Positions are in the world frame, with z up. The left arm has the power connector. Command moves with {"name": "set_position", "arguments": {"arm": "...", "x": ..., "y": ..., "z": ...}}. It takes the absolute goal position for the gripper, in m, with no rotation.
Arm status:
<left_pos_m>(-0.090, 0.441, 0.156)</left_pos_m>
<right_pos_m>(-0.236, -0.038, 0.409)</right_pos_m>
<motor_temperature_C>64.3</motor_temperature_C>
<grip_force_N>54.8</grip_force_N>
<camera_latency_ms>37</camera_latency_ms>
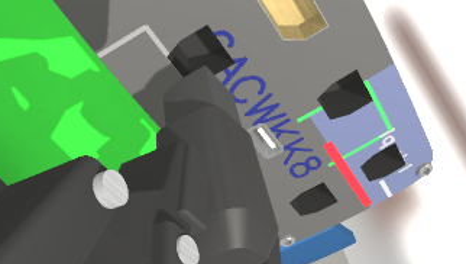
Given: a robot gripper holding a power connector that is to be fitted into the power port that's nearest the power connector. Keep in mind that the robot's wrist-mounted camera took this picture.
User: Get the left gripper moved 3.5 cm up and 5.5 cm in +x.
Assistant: {"name": "set_position", "arguments": {"arm": "left", "x": -0.035, "y": 0.441, "z": 0.191}}
